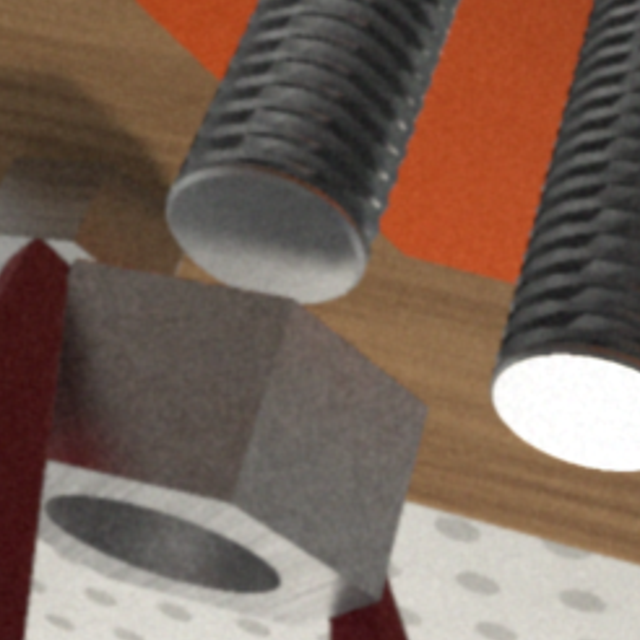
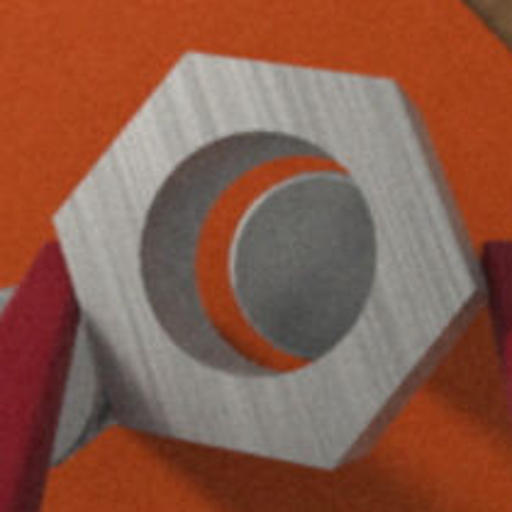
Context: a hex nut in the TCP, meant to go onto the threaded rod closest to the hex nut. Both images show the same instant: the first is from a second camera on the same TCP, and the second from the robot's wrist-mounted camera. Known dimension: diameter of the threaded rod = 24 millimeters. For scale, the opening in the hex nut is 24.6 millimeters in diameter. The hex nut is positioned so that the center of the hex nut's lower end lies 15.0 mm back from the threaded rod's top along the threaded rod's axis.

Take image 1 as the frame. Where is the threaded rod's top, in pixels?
(262, 242)
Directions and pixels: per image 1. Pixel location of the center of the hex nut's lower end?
(221, 362)
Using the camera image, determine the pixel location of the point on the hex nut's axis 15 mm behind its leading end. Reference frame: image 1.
(178, 495)
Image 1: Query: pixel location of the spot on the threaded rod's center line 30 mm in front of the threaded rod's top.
(167, 474)
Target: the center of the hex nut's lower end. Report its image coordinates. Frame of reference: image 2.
(299, 263)
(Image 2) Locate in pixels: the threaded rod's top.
(320, 265)
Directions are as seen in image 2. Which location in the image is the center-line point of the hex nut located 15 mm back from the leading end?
(268, 255)
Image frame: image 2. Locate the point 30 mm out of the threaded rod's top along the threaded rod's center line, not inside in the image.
(302, 280)
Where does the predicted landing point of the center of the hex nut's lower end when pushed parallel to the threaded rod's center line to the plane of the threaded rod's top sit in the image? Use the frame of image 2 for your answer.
(308, 257)
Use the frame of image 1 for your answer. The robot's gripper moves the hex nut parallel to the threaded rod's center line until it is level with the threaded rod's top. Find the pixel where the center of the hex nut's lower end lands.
(265, 253)
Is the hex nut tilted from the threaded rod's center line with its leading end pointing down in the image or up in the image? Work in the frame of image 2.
Down
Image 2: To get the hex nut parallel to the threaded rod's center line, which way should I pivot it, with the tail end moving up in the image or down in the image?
Down
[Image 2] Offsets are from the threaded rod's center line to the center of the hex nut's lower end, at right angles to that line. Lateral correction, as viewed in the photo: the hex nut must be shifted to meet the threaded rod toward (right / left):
Right
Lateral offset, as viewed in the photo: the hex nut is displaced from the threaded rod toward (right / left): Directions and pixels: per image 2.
Left
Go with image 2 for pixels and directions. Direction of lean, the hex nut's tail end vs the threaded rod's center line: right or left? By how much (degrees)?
8° left
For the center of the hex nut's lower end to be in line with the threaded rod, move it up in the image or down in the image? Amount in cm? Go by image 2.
0.1 cm down
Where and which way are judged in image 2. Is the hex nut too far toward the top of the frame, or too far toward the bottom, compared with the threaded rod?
Too far toward the top
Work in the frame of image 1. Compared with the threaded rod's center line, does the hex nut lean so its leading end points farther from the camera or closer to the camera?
Closer
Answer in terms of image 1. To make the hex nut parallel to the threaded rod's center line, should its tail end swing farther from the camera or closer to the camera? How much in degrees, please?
9° closer
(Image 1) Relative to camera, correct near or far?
Near
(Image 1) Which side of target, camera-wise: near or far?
Far.
